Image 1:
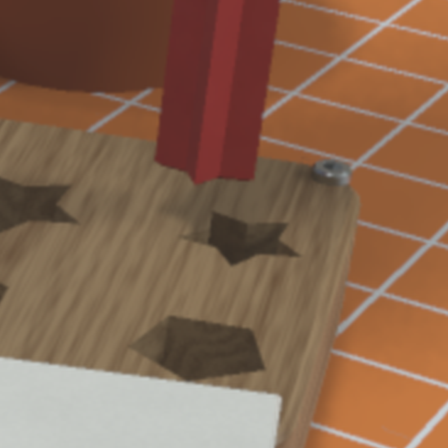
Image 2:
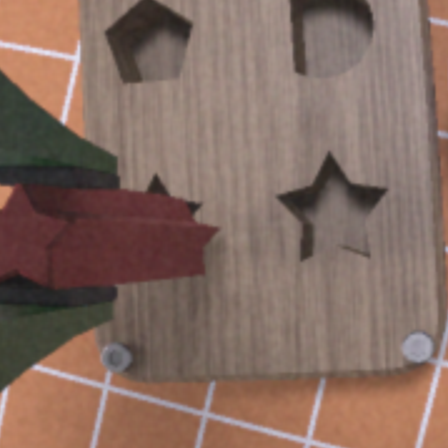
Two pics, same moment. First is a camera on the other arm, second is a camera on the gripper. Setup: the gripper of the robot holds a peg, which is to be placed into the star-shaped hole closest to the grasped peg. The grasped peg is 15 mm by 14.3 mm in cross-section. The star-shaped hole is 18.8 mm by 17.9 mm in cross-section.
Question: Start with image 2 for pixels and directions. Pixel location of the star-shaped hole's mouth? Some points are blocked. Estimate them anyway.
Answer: (158, 221)

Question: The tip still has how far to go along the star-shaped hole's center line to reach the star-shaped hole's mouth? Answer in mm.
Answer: 8.3 mm

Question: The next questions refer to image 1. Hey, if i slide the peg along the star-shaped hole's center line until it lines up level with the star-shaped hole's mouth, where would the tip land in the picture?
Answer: (200, 220)

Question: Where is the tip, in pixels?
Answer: (207, 168)

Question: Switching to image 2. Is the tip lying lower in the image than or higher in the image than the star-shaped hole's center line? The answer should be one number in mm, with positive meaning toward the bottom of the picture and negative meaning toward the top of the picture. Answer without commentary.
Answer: 3.7

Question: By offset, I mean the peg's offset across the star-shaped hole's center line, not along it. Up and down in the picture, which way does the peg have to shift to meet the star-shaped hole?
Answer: Up

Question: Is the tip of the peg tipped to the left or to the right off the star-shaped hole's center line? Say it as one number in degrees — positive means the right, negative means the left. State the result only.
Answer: 0

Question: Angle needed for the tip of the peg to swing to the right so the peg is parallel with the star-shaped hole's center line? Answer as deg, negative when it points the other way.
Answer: 0

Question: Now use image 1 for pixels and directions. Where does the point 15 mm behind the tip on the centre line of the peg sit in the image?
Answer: (220, 70)

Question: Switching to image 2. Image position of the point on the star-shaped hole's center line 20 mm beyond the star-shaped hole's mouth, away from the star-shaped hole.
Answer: (128, 219)

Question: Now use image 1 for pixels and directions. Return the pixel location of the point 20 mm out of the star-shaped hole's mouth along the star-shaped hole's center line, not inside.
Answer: (261, 110)

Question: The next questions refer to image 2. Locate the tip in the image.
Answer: (183, 240)

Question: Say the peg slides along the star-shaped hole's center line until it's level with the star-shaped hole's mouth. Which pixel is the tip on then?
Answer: (193, 240)

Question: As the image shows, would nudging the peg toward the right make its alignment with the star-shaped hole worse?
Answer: Yes

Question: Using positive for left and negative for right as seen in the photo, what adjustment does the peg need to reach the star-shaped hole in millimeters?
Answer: +7.2 mm

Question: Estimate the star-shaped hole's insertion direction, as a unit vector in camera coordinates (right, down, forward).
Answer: [0.25, 0.01, 0.97]

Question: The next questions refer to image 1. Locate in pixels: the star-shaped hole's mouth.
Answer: (242, 238)
